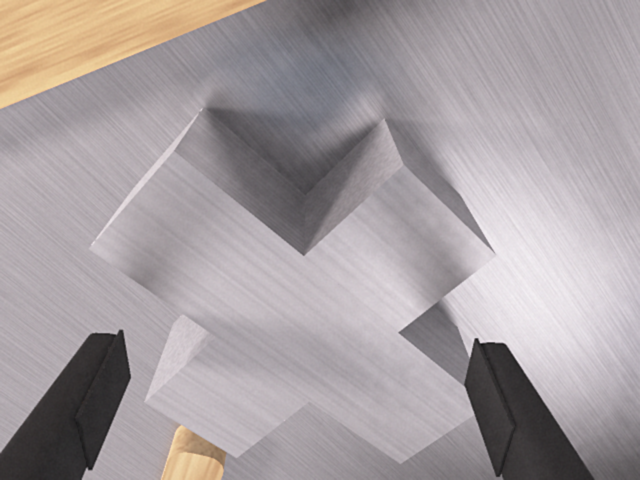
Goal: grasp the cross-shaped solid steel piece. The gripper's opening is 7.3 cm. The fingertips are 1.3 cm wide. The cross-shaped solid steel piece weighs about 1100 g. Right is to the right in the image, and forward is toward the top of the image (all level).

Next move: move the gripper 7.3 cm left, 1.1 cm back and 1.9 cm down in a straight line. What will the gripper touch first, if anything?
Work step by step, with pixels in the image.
Path of the gripper's tip: (299, 357) to (14, 342)
Height above the table: 3.9 cm to 2.0 cm
After 3.0 cm, a finger hits the cross-shaped solid steel piece at (336, 375).
Answer: The cross-shaped solid steel piece
